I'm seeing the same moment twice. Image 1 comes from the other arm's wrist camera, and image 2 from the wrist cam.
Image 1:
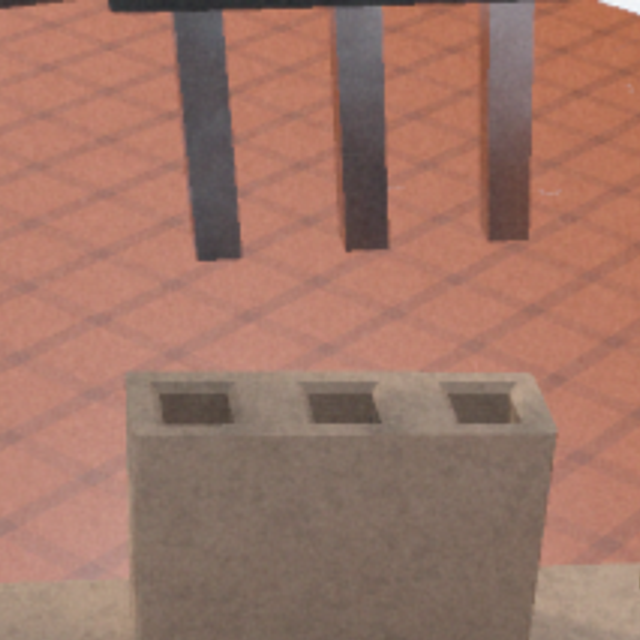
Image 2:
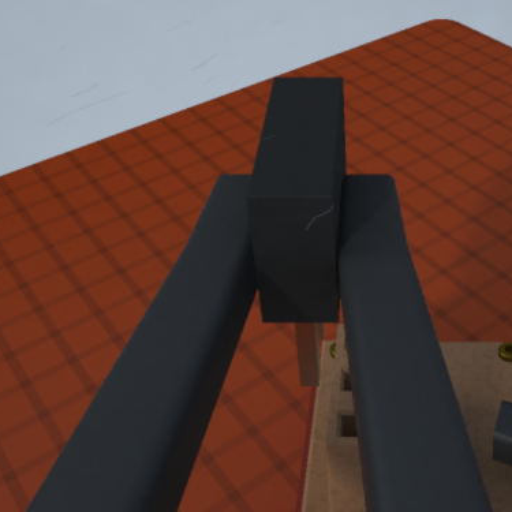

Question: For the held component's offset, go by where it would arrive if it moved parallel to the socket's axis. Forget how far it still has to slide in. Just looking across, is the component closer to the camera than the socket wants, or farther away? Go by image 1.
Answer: farther away

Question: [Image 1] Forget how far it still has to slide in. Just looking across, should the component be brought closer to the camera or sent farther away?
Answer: closer

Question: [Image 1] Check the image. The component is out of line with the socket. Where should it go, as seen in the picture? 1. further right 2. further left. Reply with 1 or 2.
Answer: 2

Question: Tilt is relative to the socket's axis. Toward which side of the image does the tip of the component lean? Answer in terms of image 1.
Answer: Right
